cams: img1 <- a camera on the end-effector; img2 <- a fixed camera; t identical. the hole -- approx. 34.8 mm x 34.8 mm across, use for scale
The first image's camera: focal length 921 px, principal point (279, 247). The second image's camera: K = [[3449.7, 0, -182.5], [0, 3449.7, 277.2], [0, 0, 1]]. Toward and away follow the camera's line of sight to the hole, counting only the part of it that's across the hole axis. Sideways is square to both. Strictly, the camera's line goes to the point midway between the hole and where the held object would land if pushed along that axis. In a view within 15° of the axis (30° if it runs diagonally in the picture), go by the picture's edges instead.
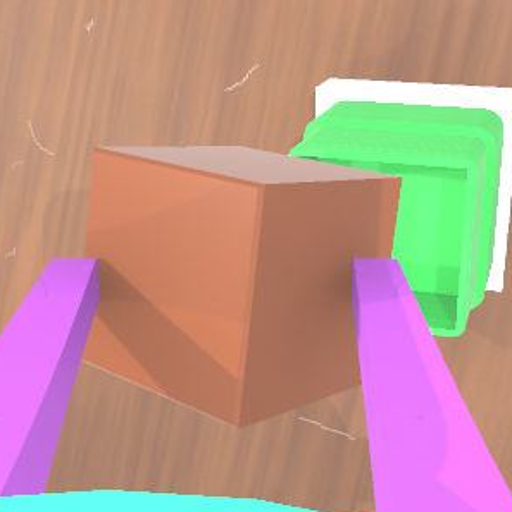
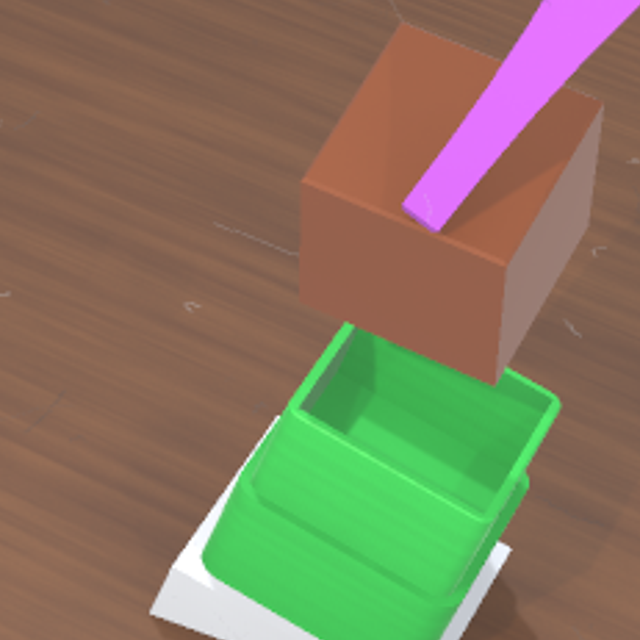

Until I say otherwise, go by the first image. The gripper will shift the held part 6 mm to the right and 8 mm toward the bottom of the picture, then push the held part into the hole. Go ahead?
Not yet. Tilt the held part's tail end 21.5° to the right and 11.0° toward the bottom of the picture, pivoting on its leading end. Then make that move, and push it straight in.

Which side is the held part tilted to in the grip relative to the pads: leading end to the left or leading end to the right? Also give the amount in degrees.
Right, 38.6°

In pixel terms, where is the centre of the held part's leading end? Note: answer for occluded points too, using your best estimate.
(307, 257)

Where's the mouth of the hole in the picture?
(376, 243)

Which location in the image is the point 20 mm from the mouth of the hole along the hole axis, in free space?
(353, 278)

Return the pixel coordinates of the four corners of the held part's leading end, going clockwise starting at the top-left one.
(245, 150), (400, 180), (373, 374), (227, 323)

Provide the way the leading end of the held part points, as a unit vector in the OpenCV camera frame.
[0.62, -0.09, 0.78]

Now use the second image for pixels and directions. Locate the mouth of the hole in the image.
(427, 403)

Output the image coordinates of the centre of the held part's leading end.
(443, 266)

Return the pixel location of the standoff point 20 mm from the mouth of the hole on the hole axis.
(472, 321)

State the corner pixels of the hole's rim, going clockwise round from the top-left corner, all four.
(374, 298), (553, 399), (484, 514), (298, 407)

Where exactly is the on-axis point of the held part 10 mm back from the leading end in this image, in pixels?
(446, 231)

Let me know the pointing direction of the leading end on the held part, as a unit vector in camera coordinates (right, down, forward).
[0.11, 0.54, 0.83]

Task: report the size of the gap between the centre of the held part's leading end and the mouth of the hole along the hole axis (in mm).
32 mm

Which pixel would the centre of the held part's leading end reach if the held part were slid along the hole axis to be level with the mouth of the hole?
(374, 399)

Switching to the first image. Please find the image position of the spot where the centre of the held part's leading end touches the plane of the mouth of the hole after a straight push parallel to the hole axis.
(349, 205)

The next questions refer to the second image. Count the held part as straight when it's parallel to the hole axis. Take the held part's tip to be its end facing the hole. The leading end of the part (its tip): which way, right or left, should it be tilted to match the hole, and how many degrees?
Left, 12.3°

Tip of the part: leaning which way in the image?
Right
